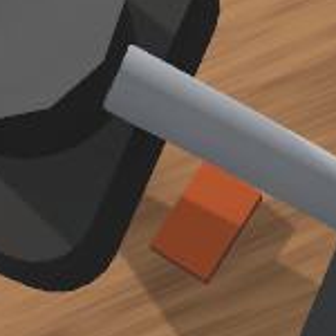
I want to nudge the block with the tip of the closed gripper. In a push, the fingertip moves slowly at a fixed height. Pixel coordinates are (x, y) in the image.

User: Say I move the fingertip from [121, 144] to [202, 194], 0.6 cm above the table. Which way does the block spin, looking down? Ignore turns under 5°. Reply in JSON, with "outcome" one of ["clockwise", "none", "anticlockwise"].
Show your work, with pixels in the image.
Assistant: In the image, it goes mostly right.
The center of mass is at [206, 221].
The push's line passes above the center of mass.
Pushing right, above the center of mass, turns it clockwise.
Answer: {"outcome": "clockwise"}
